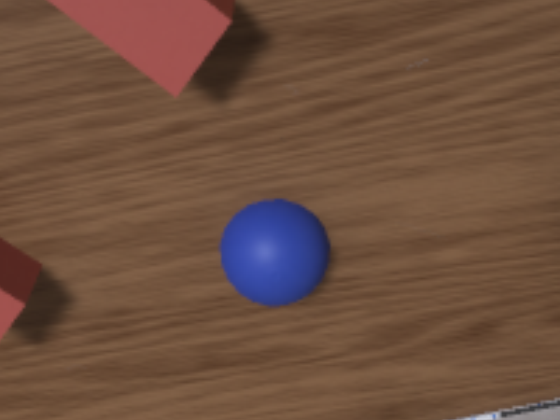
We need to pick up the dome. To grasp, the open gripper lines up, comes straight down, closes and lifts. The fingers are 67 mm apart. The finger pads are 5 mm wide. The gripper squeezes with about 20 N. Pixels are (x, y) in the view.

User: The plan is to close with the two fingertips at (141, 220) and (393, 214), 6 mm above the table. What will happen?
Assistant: It slips out as the fingers close.
